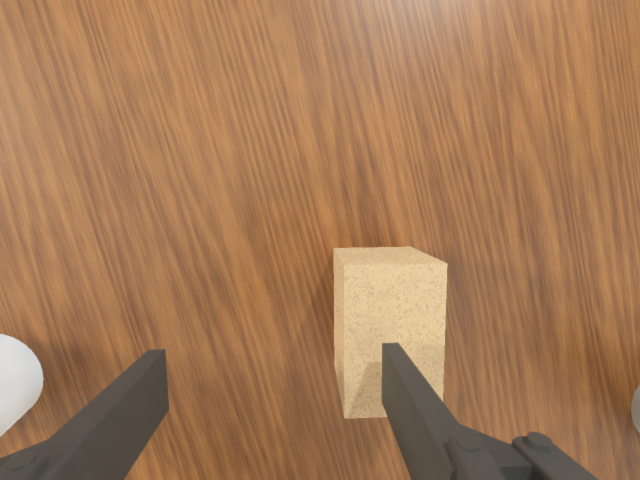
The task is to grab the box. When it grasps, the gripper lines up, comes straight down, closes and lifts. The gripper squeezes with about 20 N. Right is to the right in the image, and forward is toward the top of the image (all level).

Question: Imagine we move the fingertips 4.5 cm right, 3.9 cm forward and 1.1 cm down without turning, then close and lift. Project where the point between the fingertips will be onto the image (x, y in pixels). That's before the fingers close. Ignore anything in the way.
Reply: (391, 266)

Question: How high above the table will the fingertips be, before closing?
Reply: 4.3 cm

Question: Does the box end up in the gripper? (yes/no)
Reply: yes

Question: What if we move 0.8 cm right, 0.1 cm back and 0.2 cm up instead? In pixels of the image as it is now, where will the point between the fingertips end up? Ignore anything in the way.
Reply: (297, 381)

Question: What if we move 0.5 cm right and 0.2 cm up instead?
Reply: (290, 379)
